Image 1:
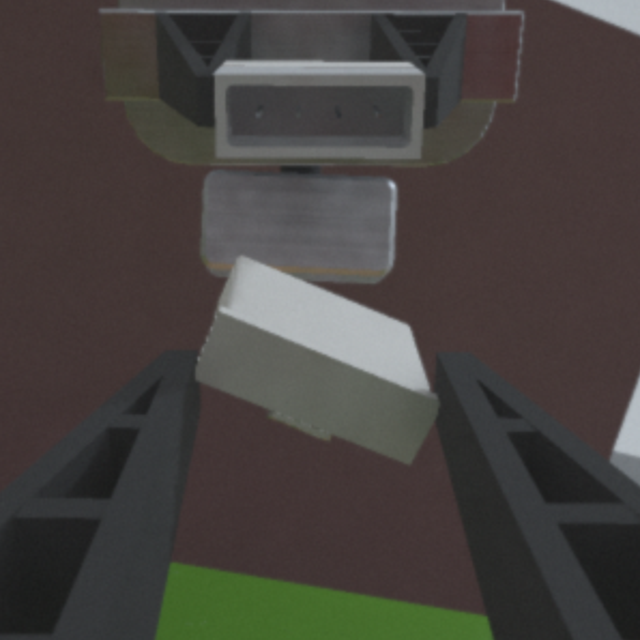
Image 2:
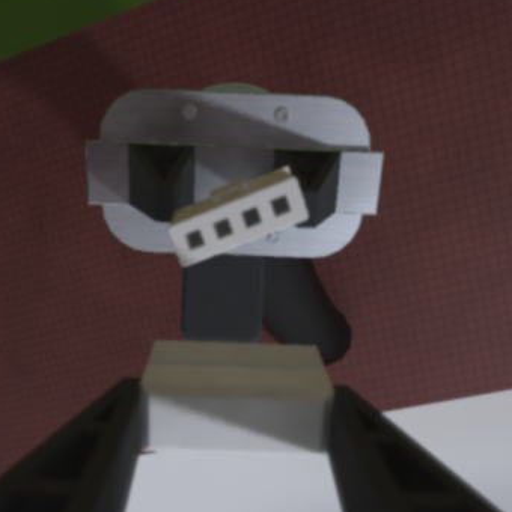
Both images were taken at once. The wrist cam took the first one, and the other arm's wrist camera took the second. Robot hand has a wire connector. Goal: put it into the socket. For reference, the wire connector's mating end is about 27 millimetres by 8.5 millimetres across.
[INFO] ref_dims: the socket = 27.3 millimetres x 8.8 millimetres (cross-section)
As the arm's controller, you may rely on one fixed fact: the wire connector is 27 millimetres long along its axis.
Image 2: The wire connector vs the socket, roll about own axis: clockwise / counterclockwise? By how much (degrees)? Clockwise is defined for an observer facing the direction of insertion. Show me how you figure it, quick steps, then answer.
Across its leading end, its midline runs from [173, 248] to [302, 197]
Matched to the socket, that would run from [168, 220] to [305, 225]
So it's rolled about 23° clockwise
Answer: clockwise, 23 degrees
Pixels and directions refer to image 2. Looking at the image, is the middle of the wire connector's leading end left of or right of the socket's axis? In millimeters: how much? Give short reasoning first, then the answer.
Leading end at [237, 223], socket at [234, 372]
Gap along the axis ≈ 13.6 mm
Pushed straight in, it lands at [238, 233]
Its miss has a component of 2.5 px right
Scale that way ≈ 5.41 px/mm
Offset = 2.5 / 5.41 = 0.5 mm
Answer: right, 0.5 mm
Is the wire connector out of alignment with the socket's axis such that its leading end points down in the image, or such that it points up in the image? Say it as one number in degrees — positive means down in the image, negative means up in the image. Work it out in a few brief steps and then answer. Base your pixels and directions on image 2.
Leading end at [237, 223]
20 mm back along its center line: [236, 211]
If it were straight, that would be at [236, 210]
The difference has a component of 0.6 px down in the image
At about 4.62 px/mm, that's 0.6 / 4.62 = 0.1 mm
Its back end leans asin(0.1 / 20) = 0° that way
Answer: 0
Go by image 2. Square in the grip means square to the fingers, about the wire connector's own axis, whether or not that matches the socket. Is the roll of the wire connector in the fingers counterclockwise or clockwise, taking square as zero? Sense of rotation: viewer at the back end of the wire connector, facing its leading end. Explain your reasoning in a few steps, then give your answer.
Across its leading end, its midline runs from [173, 248] to [302, 197]
Square in the fingers, that would run from [168, 220] to [305, 225]
So it's rolled about 23° clockwise
Answer: clockwise
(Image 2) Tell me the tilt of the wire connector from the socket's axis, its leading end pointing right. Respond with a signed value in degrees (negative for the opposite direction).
0
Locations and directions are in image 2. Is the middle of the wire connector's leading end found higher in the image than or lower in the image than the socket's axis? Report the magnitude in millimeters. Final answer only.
higher, 26.2 mm
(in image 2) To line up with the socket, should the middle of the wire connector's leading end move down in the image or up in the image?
down
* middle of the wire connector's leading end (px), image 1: [314, 316]
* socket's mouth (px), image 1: [319, 116]
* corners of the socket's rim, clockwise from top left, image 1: [225, 85], [413, 86], [410, 147], [226, 146]
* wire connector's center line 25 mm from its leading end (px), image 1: [317, 384]
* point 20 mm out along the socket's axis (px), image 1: [322, 137]
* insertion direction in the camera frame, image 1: [0.01, -0.39, 0.92]
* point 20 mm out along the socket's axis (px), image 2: [234, 341]
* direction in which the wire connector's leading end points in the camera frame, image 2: [-0.01, 0.39, -0.92]
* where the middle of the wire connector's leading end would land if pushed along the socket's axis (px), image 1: [313, 287]
